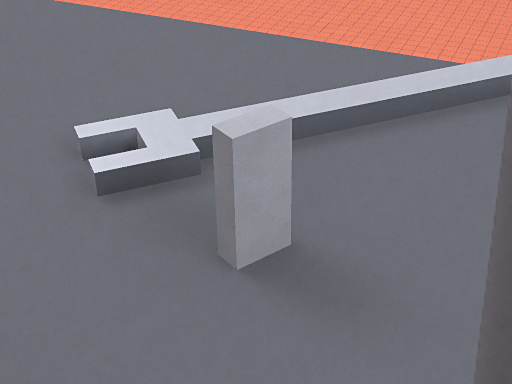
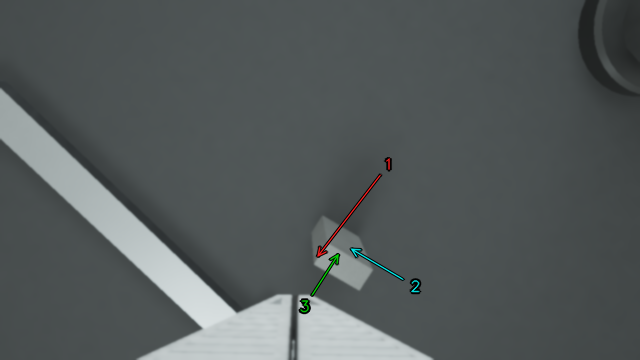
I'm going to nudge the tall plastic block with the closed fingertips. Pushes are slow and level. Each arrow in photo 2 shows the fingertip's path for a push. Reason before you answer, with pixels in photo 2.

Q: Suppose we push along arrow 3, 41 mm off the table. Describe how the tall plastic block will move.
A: Center of mass: [338, 249]
Path: [312, 295] to [337, 254]
The push is 41 mm up, and the edge of the base is 7 mm past the center of mass.
Tipping takes table friction over about 0.2, and most tables have more.
Answer: It starts to tip over.
